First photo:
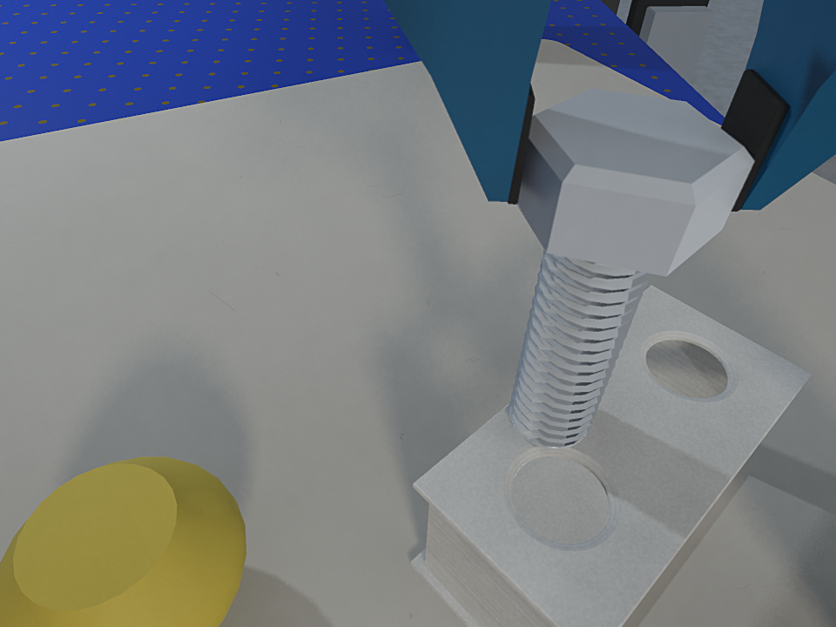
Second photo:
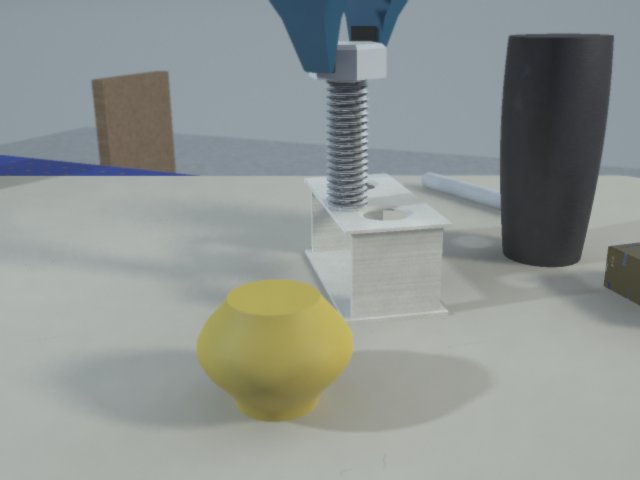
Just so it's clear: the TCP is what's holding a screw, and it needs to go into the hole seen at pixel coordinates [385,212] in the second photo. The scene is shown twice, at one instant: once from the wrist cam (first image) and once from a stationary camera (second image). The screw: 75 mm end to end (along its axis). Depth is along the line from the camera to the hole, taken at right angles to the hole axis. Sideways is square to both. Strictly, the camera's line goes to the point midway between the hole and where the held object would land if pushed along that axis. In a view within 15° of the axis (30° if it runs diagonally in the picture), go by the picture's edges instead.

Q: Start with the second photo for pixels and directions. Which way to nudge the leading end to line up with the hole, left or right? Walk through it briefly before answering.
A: Leading end at (346, 206), hole at (385, 212)
Gap along the axis ≈ 0.1 mm
Pushed straight in, it lands at (346, 206)
Its miss has a component of 38.4 px left
Scale that way ≈ 2.15 px/mm
Offset = 38.4 / 2.15 = 17.9 mm
So: right
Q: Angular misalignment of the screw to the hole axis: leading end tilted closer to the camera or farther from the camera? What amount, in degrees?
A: 0 degrees
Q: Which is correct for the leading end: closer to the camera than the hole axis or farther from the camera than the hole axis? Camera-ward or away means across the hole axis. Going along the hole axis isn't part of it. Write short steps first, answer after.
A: The second photo: leading end at (346, 206), hole at (385, 212)
The first photo: leading end at (548, 416), hole at (561, 494)
Let g be the gap along the axis, d the offset away from the second photo's camera, and s the offset to the right in the second photo
s ≈ -17.9 mm
In the second photo it looks 2.8 mm out along the axis: 0.96 g + 0.27 d + 0.01 s = 2.8
In the first photo it looks 15.7 mm out along the axis: 0.52 g + 0.71 d - 0.47 s = 15.7
Solving: g = 0.3 mm, d = 10.1 mm
So: farther
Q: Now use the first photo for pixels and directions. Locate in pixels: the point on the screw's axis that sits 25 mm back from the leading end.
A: (569, 347)
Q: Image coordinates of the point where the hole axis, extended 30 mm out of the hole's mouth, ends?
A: (593, 412)
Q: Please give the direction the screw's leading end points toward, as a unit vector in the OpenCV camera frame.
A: [-0.02, 0.72, 0.70]
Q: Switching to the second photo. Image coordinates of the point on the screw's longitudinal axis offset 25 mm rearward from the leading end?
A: (346, 154)
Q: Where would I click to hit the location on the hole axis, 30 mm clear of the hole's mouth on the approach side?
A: (386, 148)
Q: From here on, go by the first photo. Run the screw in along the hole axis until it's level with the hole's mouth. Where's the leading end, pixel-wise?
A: (548, 416)
